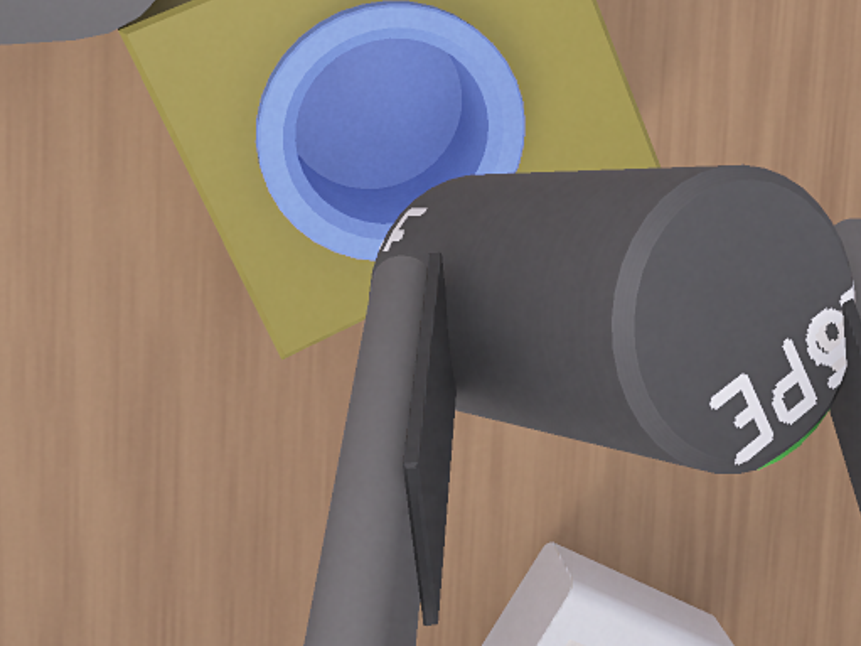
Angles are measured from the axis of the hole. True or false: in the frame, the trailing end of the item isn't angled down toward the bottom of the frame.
True
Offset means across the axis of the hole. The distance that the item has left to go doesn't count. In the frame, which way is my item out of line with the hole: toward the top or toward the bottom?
bottom
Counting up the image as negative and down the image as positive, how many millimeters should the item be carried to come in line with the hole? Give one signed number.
-5.9 mm
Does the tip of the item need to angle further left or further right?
Further right
